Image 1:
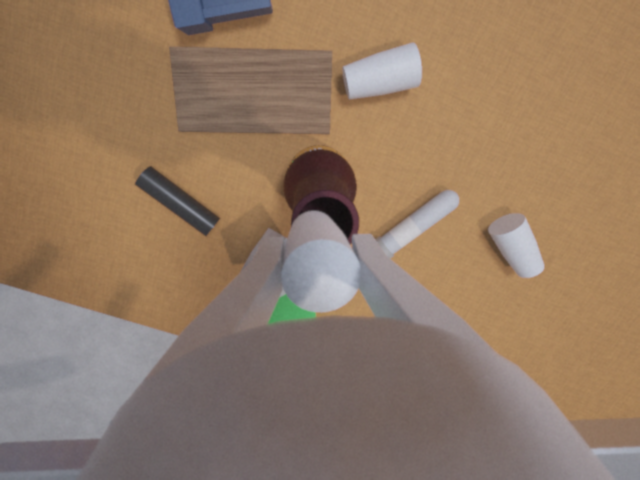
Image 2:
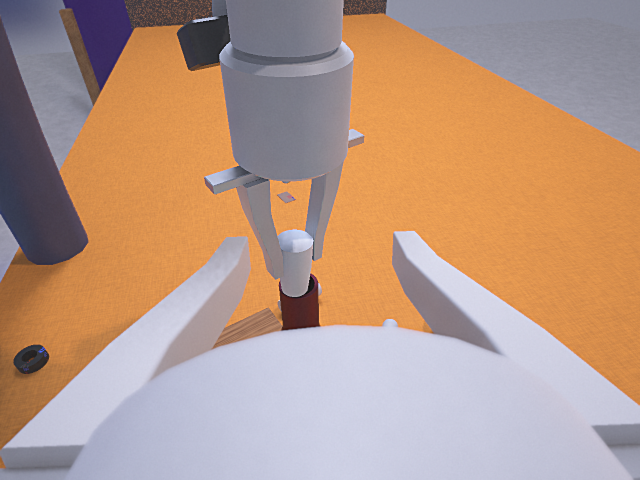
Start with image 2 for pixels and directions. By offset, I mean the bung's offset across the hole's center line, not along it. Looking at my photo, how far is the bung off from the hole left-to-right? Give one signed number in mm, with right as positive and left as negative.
-3 mm
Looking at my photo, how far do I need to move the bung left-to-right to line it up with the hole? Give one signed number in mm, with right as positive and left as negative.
+3 mm
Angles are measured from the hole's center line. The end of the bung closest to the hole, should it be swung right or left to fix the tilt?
It should be swung right.
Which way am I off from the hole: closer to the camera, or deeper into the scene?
Closer to the camera.
